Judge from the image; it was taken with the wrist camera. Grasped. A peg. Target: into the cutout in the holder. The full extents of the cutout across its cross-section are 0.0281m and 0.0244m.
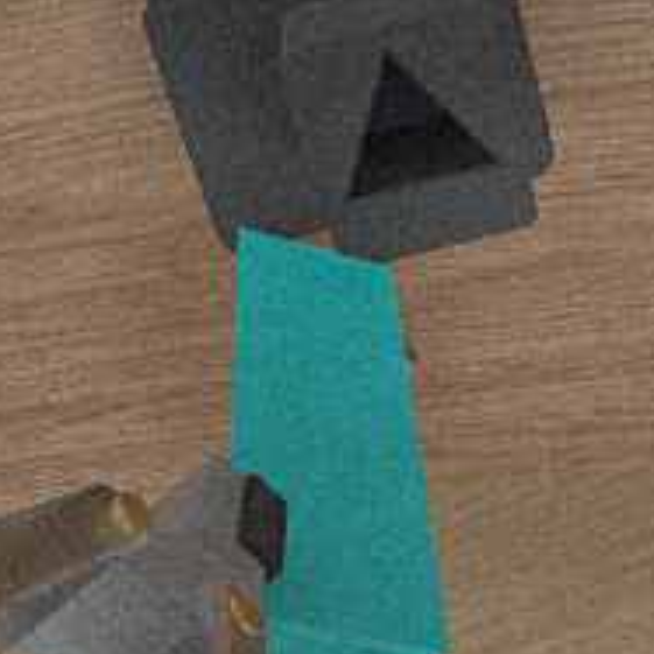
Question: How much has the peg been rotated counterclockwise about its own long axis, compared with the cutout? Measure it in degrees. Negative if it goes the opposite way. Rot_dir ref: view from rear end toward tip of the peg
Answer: +26
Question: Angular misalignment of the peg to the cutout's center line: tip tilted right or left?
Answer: Left
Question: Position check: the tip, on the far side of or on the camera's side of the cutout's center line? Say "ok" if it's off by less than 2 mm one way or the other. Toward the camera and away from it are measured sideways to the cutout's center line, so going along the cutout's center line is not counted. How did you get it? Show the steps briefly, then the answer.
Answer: Tip at (302, 282), cutout at (411, 140)
Gap along the axis ≈ 11.2 mm
Pushed straight in, it lands at (303, 259)
Its miss has a component of 112.2 px away from the camera
Scale that way ≈ 5.27 px/mm
Offset = 112.2 / 5.27 = 21.3 mm
=> Far side
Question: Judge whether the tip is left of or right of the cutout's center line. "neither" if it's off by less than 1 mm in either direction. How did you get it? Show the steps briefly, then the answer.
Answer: Tip at (302, 282), cutout at (411, 140)
Gap along the axis ≈ 11.2 mm
Pushed straight in, it lands at (303, 259)
Its miss has a component of 115.7 px left
Scale that way ≈ 5.62 px/mm
Offset = 115.7 / 5.62 = 20.6 mm
=> Left
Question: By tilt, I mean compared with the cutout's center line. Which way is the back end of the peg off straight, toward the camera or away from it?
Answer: Away from the camera, by 8°.
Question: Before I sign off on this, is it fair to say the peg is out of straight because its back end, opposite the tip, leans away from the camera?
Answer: Yes
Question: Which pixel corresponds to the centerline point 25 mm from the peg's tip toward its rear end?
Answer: (306, 362)
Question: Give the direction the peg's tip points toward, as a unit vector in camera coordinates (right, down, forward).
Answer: [-0.02, -0.67, 0.75]
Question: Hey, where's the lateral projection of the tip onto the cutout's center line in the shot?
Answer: (415, 158)
